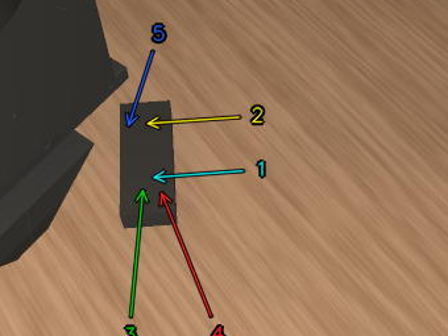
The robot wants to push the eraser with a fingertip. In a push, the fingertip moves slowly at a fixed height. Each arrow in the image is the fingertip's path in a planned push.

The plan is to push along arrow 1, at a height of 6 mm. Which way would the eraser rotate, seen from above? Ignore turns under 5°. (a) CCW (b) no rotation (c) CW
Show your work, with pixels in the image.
The push goes from (243, 170) to (154, 177).
In the image, it goes mostly left.
The center of mass is at (147, 162).
The push's line passes below the center of mass.
Pushing left, below the center of mass, turns it clockwise.
Answer: c
